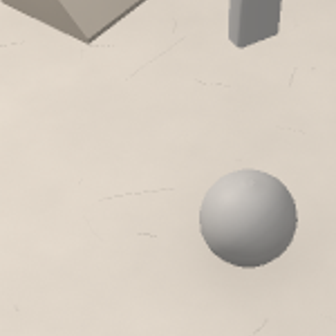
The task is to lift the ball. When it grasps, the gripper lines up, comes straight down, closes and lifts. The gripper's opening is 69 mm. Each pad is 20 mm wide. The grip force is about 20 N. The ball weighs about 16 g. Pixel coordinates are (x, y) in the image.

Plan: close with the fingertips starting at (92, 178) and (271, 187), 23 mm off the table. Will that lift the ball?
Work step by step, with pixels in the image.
Way in: a finger hits the ball at (271, 182).
Answer: No
